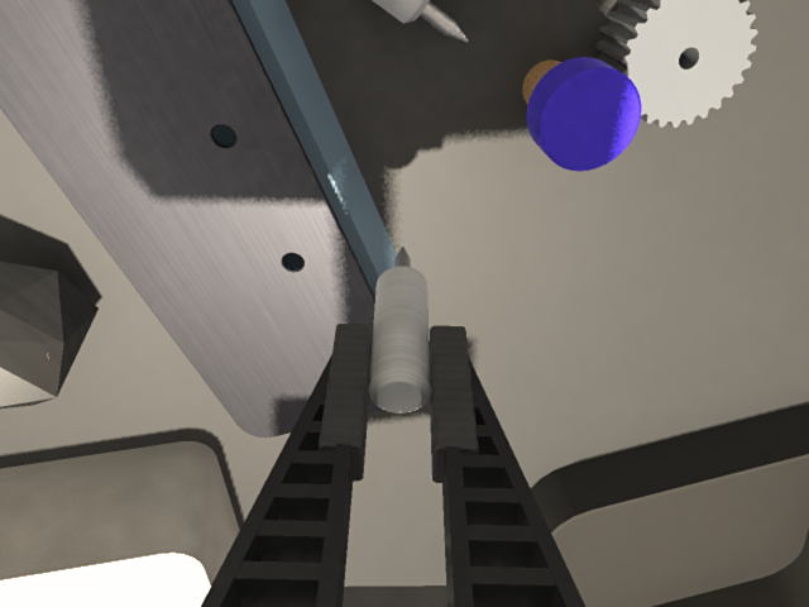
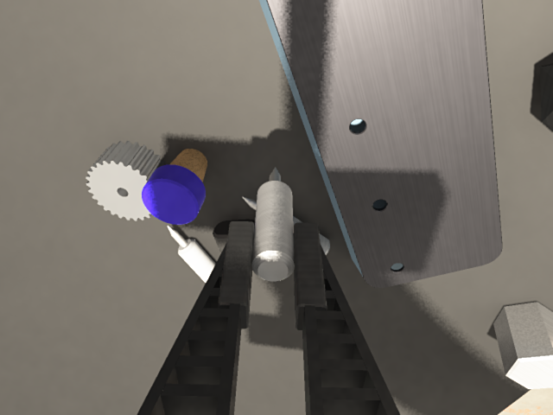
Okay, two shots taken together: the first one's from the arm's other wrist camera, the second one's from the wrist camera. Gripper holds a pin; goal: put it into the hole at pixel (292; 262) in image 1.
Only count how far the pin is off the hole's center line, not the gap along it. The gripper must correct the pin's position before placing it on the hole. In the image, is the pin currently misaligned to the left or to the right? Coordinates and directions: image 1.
To the right

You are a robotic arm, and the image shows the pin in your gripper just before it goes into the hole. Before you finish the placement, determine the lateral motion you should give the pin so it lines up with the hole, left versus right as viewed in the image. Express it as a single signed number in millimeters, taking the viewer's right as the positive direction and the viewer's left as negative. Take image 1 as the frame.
-32.1 mm

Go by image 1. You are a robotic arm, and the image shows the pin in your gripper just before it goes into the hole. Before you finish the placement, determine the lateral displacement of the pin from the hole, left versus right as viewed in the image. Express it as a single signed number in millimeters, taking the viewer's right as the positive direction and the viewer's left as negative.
+32.1 mm

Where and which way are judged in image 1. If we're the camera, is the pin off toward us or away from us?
toward us

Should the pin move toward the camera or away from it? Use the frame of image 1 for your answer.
away

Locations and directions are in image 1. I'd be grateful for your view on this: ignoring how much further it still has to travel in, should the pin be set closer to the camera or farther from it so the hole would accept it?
farther
